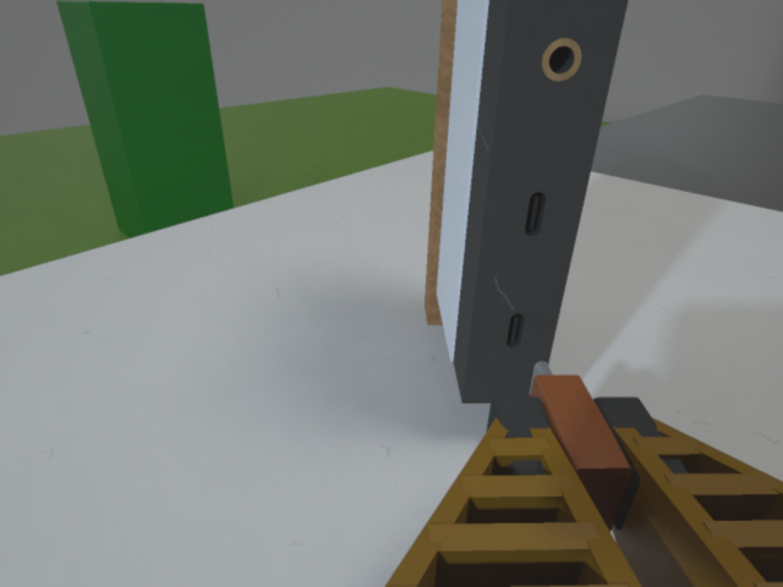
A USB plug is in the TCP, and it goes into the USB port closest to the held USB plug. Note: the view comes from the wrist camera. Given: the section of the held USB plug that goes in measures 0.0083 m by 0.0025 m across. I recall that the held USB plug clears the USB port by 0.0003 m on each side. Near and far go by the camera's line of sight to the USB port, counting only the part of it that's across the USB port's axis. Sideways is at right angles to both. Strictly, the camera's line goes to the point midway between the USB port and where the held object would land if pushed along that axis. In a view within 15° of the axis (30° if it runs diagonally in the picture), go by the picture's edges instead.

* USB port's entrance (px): (515, 331)
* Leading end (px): (538, 378)
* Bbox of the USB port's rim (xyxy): [506, 314, 524, 347]
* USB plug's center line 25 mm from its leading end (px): (589, 492)
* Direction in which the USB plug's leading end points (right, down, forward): [-0.03, -0.48, 0.88]
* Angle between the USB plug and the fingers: 2°
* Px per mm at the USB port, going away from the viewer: 3.7
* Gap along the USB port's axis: 18 mm
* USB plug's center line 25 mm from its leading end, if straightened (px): (588, 495)
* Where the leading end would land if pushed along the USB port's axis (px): (514, 324)

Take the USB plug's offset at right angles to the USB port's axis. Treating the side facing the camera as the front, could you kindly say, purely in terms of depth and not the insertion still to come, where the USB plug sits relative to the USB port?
In front of it

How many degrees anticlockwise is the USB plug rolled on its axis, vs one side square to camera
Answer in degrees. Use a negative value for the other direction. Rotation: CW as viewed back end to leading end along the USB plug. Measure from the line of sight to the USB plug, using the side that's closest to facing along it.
-27

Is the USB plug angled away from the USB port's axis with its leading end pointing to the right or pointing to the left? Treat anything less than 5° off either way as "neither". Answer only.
neither

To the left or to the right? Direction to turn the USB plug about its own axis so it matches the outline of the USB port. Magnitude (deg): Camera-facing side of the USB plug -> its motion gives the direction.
0°
